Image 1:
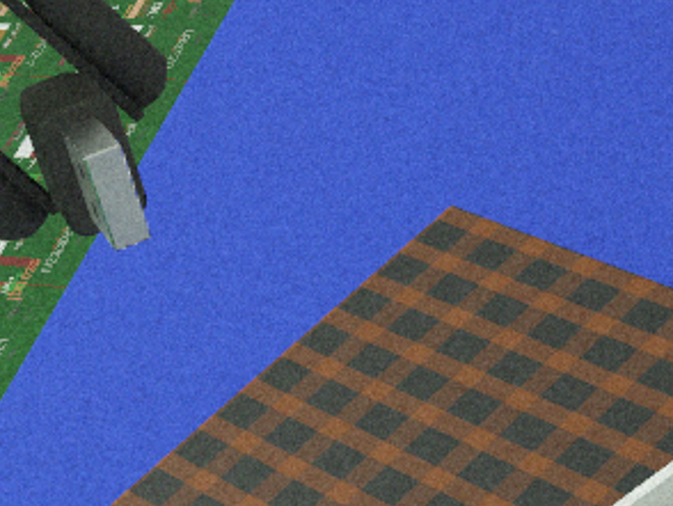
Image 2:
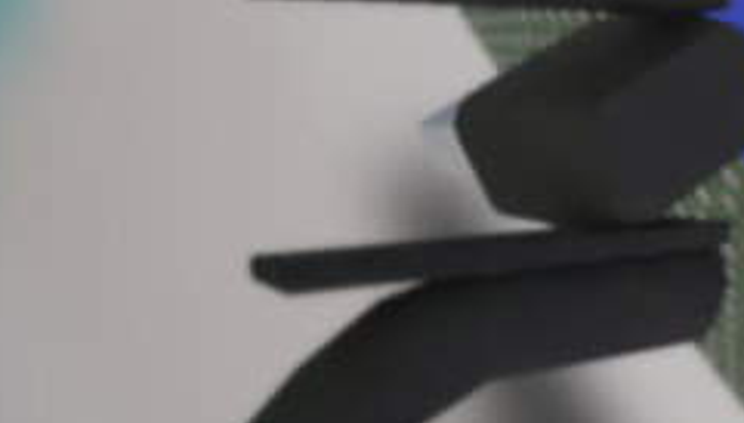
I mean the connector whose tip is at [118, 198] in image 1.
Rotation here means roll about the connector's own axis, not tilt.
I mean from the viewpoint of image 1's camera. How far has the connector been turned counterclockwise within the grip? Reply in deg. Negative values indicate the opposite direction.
-27.9

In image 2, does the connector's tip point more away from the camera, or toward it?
away

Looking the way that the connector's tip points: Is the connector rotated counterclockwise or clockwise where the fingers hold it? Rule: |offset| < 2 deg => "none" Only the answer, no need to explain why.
counterclockwise

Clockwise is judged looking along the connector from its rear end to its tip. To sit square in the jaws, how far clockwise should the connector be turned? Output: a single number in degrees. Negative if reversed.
27.9

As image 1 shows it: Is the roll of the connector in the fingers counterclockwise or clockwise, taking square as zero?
clockwise
